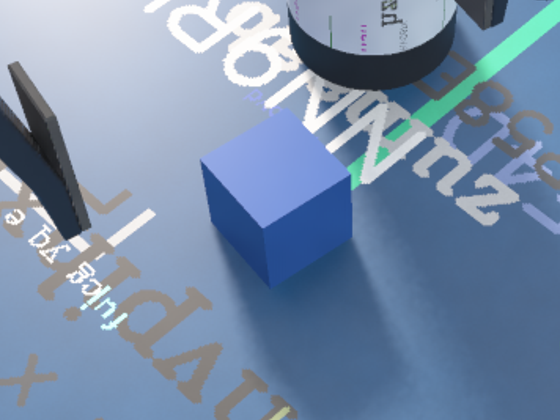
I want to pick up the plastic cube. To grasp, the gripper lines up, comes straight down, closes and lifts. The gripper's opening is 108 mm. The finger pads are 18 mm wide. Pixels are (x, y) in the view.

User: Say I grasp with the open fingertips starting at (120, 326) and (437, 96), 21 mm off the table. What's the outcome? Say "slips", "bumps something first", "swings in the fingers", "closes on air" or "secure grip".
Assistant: secure grip
